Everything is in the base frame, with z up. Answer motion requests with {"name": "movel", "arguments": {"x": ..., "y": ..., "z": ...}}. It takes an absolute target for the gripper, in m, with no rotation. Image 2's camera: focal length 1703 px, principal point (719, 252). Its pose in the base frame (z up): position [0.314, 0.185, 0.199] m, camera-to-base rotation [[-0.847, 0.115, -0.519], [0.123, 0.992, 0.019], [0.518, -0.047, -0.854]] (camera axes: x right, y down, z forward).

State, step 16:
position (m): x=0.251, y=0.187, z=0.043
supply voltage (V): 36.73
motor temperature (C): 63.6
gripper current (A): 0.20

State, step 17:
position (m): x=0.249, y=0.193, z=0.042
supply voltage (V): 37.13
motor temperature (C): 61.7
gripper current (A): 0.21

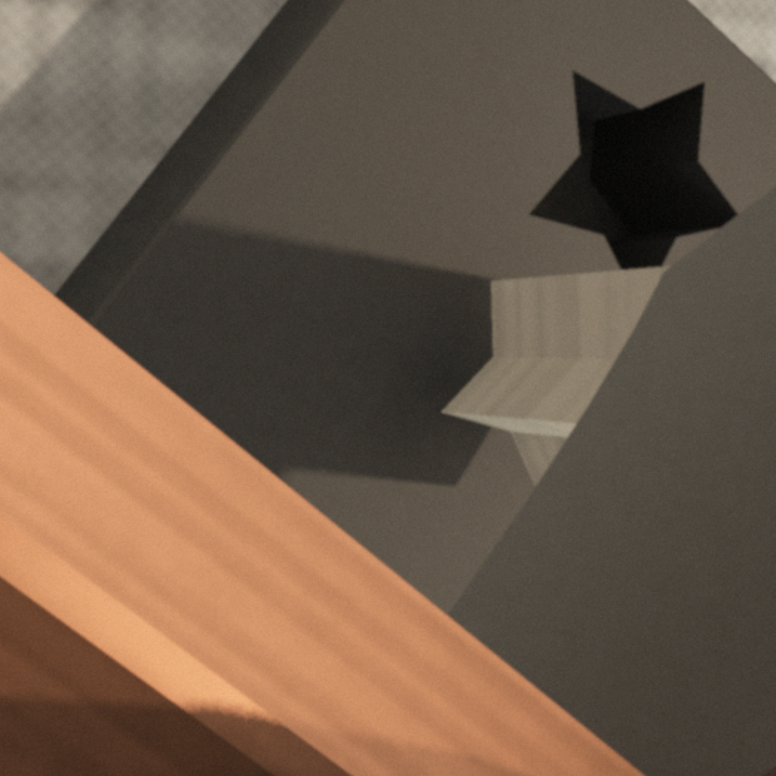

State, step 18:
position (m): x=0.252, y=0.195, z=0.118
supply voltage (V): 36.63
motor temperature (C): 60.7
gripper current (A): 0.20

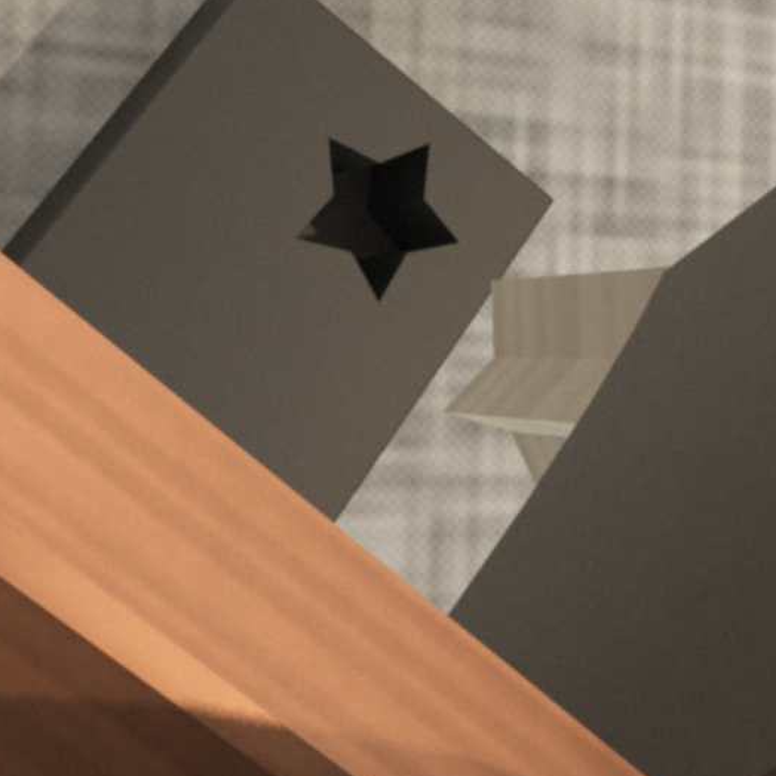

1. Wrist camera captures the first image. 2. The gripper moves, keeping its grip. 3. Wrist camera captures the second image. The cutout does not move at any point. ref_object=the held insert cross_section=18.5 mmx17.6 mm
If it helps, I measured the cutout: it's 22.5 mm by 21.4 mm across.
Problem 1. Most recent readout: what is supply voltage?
36.63 V

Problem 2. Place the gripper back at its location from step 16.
{"name": "movel", "arguments": {"x": 0.251, "y": 0.187, "z": 0.043}}
